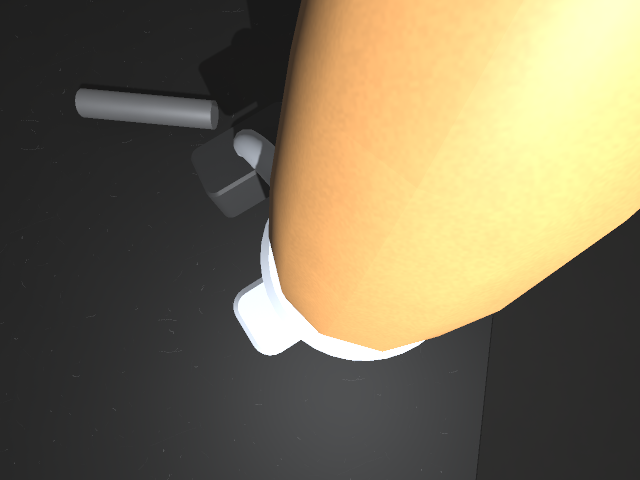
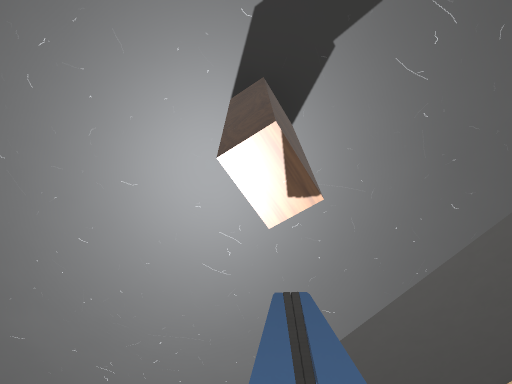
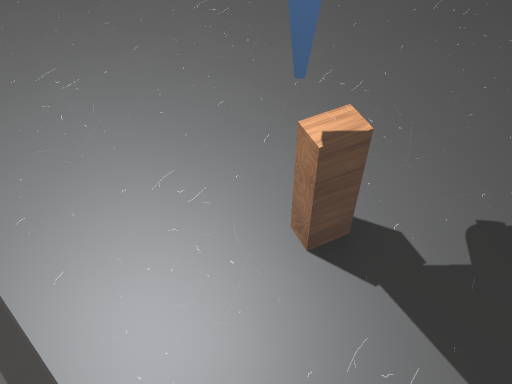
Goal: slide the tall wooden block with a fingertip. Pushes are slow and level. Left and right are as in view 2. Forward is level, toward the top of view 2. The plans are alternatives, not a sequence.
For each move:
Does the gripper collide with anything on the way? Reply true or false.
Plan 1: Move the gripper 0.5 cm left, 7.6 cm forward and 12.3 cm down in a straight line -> true
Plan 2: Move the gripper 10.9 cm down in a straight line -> true
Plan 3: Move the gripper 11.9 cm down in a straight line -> true
